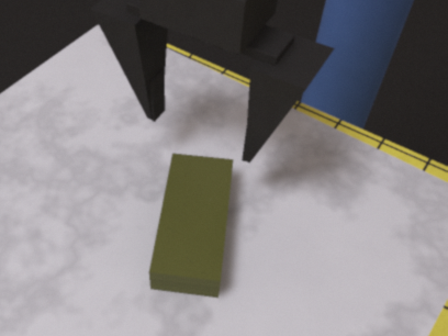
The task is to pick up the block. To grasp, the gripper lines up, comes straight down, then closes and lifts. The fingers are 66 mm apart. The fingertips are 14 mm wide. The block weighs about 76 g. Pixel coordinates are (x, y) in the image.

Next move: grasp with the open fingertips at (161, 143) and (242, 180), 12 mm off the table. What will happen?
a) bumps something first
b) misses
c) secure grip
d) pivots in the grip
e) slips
e
